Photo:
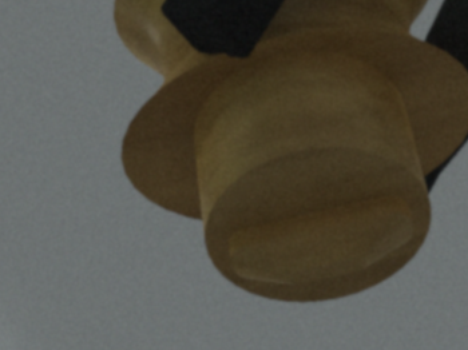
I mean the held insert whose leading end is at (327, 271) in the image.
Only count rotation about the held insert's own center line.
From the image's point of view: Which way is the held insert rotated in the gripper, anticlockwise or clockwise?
Clockwise
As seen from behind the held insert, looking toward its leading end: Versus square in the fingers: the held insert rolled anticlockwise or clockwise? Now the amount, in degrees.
Anticlockwise, 20 degrees
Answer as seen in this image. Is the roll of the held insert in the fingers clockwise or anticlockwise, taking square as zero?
Clockwise
